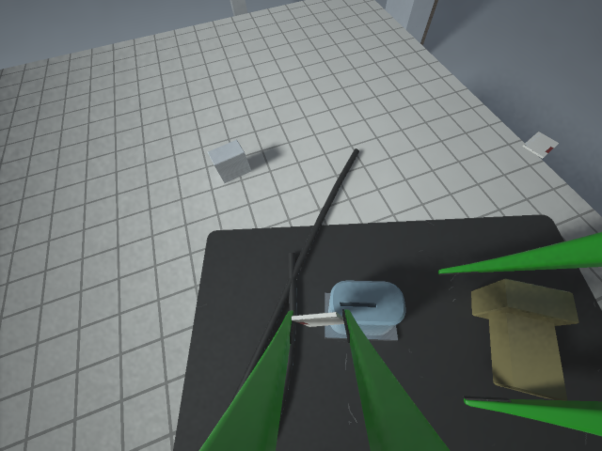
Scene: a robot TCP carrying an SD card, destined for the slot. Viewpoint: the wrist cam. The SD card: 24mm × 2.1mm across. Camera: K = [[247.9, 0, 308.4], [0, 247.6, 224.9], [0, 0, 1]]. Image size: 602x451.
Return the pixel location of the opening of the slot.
[358, 304]

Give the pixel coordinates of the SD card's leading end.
[328, 323]

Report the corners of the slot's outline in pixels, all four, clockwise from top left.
[340, 302], [376, 303], [376, 307], [340, 306]

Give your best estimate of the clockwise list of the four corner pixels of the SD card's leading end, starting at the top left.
[309, 323], [347, 320], [347, 323], [309, 326]

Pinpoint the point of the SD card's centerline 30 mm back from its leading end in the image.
[314, 316]

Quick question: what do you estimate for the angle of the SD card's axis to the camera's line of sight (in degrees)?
15 degrees

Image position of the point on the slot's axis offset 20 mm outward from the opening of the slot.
[362, 295]

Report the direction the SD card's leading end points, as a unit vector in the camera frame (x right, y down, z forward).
[0.30, 0.45, 0.84]

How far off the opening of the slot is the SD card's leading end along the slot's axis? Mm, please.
11.8 mm

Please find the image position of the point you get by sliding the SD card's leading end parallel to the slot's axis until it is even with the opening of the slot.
[327, 327]

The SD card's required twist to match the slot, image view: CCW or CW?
CW

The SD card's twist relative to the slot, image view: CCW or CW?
CCW

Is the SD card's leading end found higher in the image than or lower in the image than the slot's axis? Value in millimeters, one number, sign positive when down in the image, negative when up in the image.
14.6

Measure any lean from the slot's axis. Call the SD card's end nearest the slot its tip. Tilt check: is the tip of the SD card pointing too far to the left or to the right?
right

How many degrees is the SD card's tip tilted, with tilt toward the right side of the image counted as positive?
16°

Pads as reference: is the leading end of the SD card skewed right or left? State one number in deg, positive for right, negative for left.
15

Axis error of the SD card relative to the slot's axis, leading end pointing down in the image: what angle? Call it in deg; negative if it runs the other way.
-5

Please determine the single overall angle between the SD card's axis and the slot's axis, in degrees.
17 degrees
